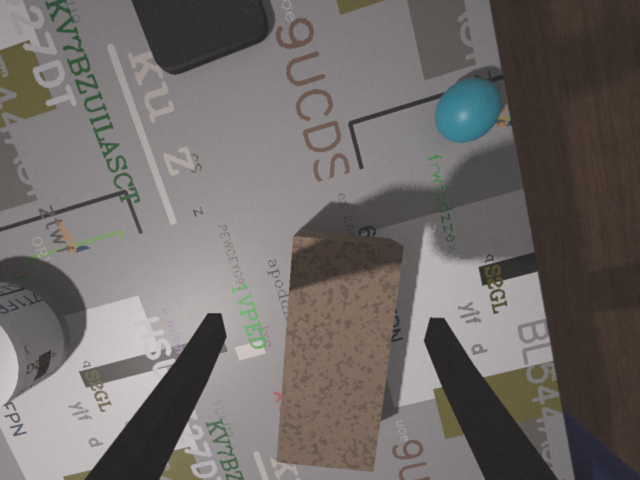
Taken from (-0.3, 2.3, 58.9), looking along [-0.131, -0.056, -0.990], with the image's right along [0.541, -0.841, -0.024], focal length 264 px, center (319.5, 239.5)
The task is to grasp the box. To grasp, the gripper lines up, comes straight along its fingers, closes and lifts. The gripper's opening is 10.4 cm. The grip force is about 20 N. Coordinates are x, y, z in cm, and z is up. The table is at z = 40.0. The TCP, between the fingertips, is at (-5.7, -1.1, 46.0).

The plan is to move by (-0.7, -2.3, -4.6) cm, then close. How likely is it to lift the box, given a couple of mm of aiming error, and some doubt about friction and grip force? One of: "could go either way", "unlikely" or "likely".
likely
